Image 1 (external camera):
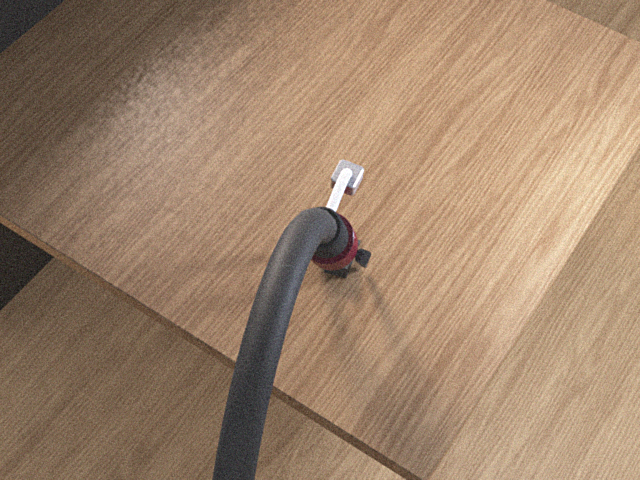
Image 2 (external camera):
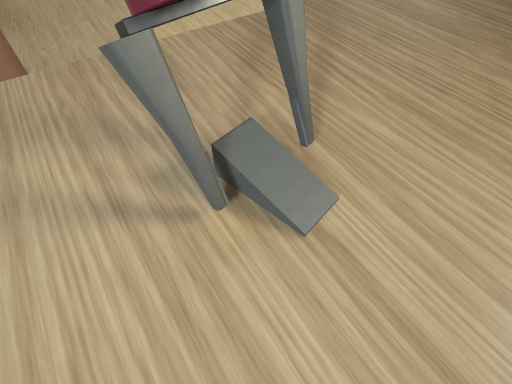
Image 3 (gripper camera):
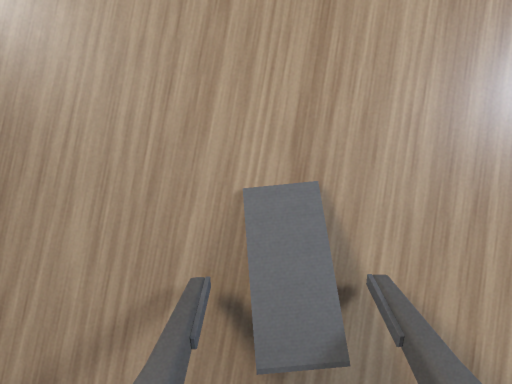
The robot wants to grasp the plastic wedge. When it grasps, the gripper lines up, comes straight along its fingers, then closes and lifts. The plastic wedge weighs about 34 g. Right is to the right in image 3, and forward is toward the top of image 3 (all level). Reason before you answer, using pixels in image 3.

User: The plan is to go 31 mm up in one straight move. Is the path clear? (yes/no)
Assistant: Path of the gripper's tip: (288, 280) to (295, 298)
Height above the table: 8 mm to 39 mm
Nothing is in the way.
Answer: yes
